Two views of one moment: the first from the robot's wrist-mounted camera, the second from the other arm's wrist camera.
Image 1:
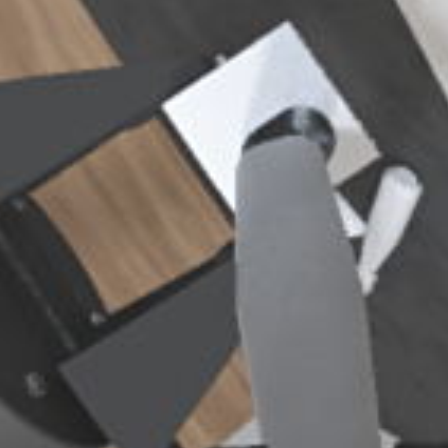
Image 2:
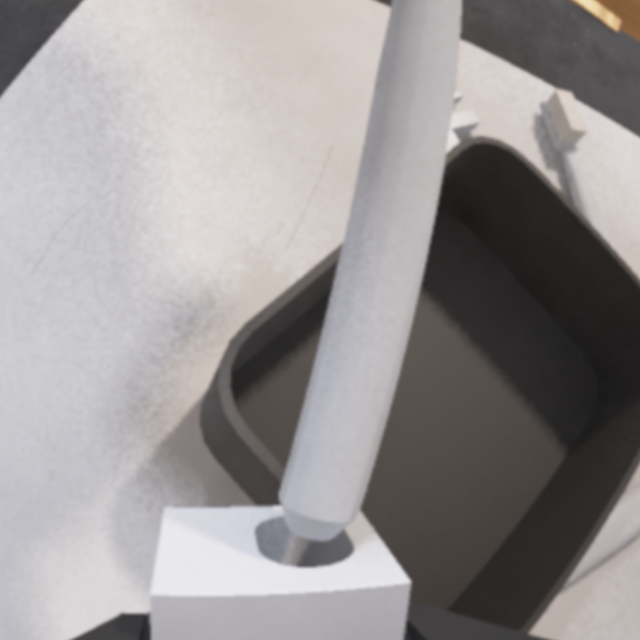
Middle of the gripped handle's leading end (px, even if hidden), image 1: (278,160)
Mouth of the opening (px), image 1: (288,148)
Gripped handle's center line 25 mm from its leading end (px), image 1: (286,209)
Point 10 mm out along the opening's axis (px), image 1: (285,153)
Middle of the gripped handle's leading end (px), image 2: (312,525)
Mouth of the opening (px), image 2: (302,538)
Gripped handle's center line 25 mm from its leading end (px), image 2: (364,339)
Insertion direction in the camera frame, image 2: [0.00, 1.00, -0.05]
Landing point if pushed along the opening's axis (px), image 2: (310,545)
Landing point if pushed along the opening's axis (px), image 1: (279,158)

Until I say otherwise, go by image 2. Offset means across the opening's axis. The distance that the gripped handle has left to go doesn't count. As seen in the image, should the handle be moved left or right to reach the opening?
Left

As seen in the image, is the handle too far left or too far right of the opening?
Too far right

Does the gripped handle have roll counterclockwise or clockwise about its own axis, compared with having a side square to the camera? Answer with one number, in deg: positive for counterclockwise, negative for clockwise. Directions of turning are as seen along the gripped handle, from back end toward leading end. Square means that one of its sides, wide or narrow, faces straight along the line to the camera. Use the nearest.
0

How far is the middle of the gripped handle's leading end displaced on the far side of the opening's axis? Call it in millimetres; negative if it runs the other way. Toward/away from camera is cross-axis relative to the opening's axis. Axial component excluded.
-2

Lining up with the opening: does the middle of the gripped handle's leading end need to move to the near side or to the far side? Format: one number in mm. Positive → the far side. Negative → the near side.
2

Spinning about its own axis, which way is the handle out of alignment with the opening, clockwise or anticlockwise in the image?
It's out clockwise.

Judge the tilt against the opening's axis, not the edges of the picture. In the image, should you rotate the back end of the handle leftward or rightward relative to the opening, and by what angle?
Leftward, 13°

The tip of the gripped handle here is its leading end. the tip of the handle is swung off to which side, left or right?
left

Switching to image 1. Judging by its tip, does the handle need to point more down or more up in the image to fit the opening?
down

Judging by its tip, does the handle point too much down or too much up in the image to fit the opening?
up
